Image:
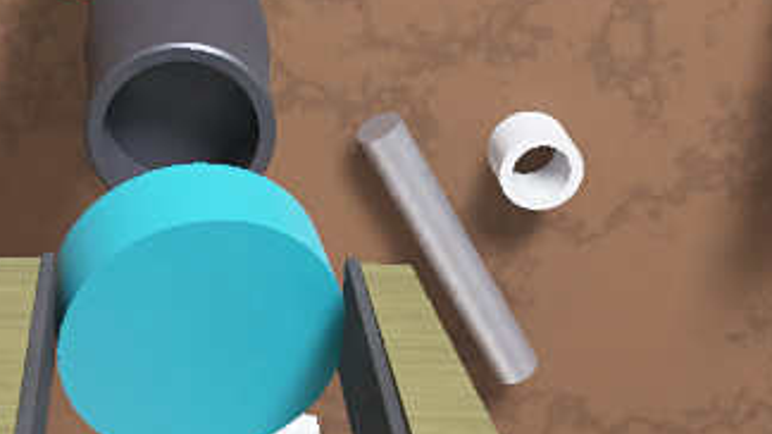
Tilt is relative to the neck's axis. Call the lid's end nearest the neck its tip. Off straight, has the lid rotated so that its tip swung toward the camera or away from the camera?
Toward the camera
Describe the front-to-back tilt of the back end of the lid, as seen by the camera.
Leaning away from the camera
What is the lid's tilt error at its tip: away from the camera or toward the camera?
The tip is off by 6° toward the camera.
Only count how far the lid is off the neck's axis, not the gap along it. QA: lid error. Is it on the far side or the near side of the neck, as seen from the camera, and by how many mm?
Far side, 4.9 mm
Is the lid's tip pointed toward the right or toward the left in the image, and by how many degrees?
Toward the left, 7°
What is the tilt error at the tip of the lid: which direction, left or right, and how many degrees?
Left, 7°
